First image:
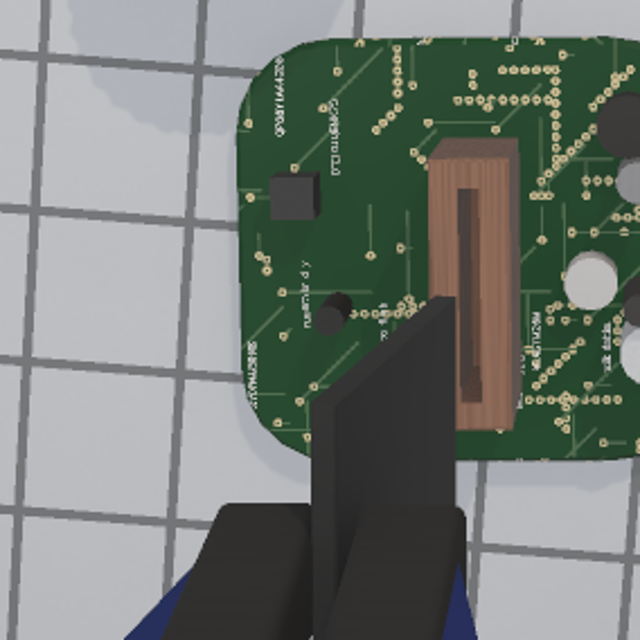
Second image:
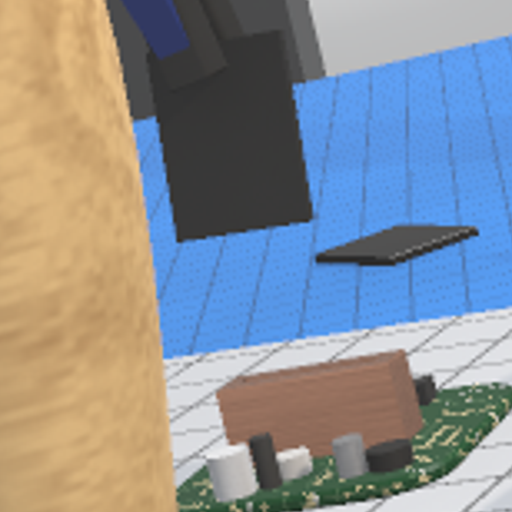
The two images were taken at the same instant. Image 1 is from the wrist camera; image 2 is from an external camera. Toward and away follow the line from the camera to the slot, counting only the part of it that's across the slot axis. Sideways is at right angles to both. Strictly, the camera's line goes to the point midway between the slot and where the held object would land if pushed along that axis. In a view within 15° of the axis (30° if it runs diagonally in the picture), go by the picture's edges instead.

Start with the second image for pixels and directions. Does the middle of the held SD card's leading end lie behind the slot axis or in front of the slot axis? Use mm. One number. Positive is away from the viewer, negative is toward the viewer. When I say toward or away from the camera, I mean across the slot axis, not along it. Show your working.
The second image: leading end at [245, 232], slot at [310, 369]
The first image: leading end at [446, 418], slot at [469, 296]
Let g be the gap along the axis, d the offset away from the second image's camera, and s the offset to the right in the second image
s ≈ -4.8 mm
In the second image it looks 24.7 mm out along the axis: 0.98 g + 0.2 d = 24.7
In the first image it looks 2.4 mm across the axis (right is positive): -0.7 d - 0.72 s = 2.4
Solving: g = 24.9 mm, d = 1.5 mm
Final answer: 1.5
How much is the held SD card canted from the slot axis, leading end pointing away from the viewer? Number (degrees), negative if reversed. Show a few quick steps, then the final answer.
If it were straight, the held SD card would be seen about 81° from end-on
It's seen about 89° from end-on
Its back end leans 89 - 81 = 8° away from the viewer, so its leading end points toward the viewer
Final answer: -8
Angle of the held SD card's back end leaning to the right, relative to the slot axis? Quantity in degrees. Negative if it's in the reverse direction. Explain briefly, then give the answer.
Leading end at [245, 232]
20 mm back along its center line: [226, 112]
If it were straight, that would be at [216, 115]
The difference has a component of 9.8 px to the right
At about 6.15 px/mm, that's 9.8 / 6.15 = 1.6 mm
Its back end leans asin(1.6 / 20) = 5° that way, so its leading end points to the left
Final answer: 5
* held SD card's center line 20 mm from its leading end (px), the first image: [376, 498]
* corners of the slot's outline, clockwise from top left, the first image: [457, 189], [479, 188], [482, 402], [460, 402]
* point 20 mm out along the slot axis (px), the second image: [281, 254]
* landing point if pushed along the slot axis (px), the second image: [281, 375]
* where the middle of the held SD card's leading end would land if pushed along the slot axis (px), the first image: [474, 340]
